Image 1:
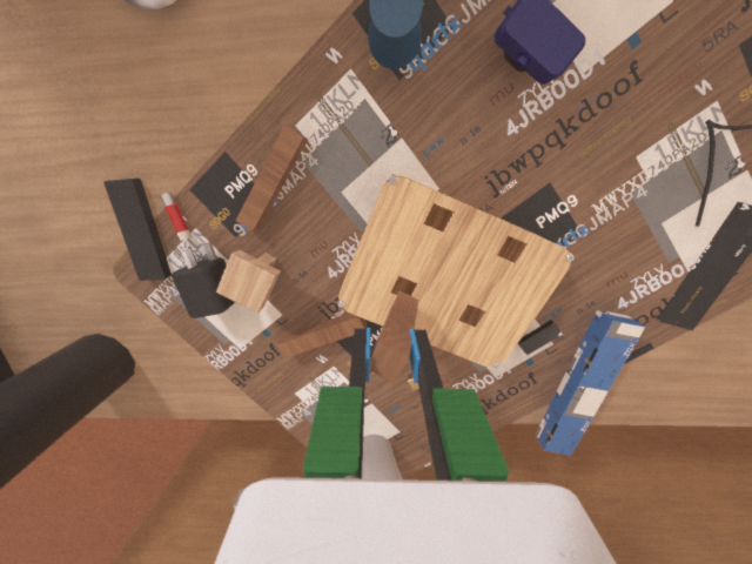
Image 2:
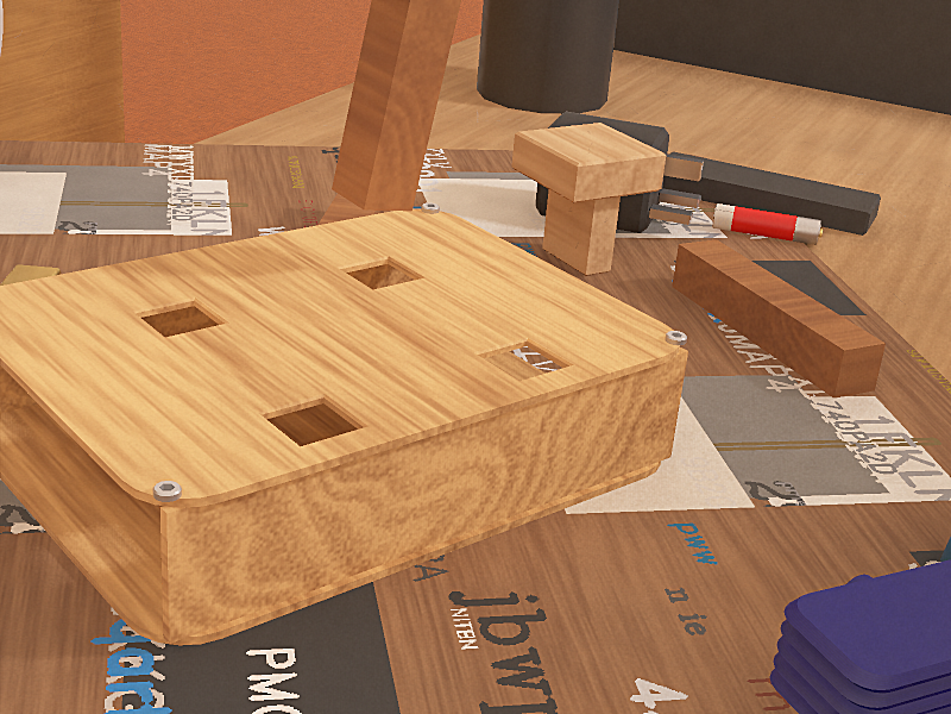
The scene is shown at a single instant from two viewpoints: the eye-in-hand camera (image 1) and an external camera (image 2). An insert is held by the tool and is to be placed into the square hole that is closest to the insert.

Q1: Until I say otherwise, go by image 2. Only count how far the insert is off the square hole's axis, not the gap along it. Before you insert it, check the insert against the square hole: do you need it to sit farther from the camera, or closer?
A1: Closer
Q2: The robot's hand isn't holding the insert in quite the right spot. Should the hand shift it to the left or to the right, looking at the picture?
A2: It should shift it to the right.
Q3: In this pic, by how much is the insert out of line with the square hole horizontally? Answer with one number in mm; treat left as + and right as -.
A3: +3.8 mm
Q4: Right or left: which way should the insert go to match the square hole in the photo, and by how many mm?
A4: Right, 3.8 mm
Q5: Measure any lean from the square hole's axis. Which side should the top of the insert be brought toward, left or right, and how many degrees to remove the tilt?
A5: Left, 9°
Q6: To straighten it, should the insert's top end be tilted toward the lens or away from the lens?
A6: Toward the lens, 4 degrees.
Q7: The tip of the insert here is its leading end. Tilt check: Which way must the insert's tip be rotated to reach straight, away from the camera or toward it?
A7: The tip must be rotated 4° away from the camera.
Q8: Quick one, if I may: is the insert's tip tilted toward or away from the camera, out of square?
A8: Toward
